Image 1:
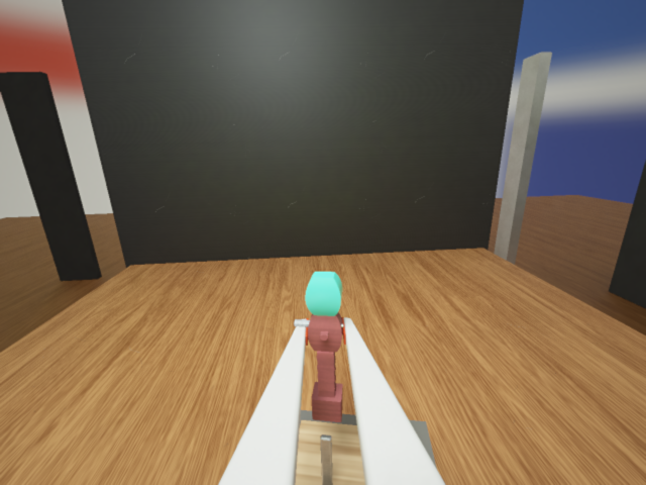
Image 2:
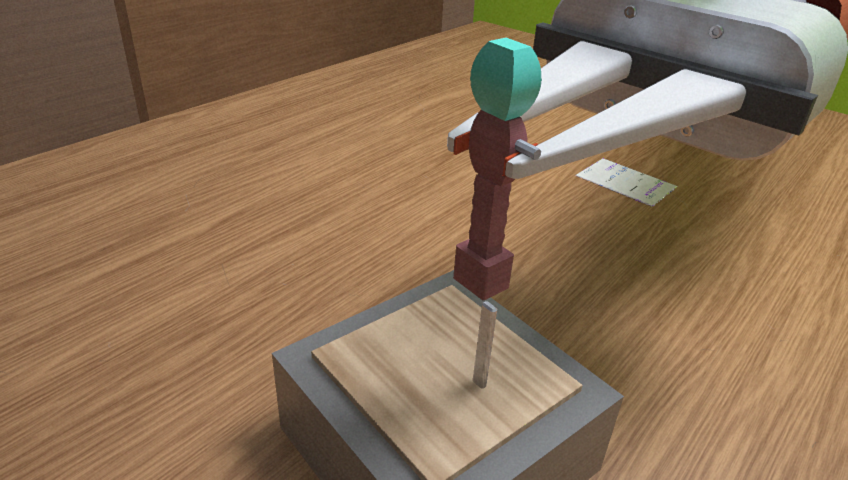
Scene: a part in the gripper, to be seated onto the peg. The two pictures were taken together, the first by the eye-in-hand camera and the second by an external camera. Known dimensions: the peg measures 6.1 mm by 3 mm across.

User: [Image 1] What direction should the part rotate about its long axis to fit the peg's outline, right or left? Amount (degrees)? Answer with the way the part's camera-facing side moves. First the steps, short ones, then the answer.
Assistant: Across its leading end, its midline runs from [313, 410] to [342, 413]
Matched to the peg, that would run from [313, 410] to [342, 413]
So it's rolled about 0°
=> 0°

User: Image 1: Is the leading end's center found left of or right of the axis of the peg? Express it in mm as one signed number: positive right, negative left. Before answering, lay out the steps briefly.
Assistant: Leading end at [327, 411], peg at [325, 436]
Gap along the axis ≈ 11.3 mm
Pushed straight on, it lands at [328, 427]
Its miss has a component of 2.8 px right
Scale that way ≈ 1.86 px/mm
Offset = 2.8 / 1.86 = 1.5 mm
=> +1.5

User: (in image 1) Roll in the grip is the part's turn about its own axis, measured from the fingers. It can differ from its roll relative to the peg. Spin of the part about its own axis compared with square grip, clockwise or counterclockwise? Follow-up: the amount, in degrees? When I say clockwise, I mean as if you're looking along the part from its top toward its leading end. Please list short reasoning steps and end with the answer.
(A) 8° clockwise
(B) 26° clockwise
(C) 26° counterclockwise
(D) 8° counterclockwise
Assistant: Across its leading end, its midline runs from [313, 410] to [342, 413]
Square in the fingers, that would run from [313, 412] to [342, 411]
So it's rolled about 8° clockwise
=> A

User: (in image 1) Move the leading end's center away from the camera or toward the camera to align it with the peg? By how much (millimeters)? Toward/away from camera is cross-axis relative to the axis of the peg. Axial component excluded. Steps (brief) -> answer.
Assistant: Image 1: leading end at [327, 411], peg at [325, 436]
Image 2: leading end at [480, 283], peg at [489, 305]
Let g be the gap along the axis, d the offset away from image 1's camera, and s the offset to the right in image 1
s ≈ 1.5 mm
In image 1 it looks 10.9 mm out along the axis: 0.63 g + 0.77 d = 10.9
In image 2 it looks 6.7 mm out along the axis: 0.78 g - 0.53 d + 0.34 s = 6.7
Solving: g = 11.3 mm, d = 4.9 mm
=> toward, 4.9 mm
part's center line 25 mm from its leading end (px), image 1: [326, 373]
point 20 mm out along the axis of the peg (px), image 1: [324, 406]
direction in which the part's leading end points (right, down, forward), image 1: [0.03, 0.96, 0.29]
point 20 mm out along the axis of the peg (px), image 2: [496, 258]
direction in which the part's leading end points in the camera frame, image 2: [-0.05, 0.83, 0.56]
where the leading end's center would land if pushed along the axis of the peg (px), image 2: [477, 309]
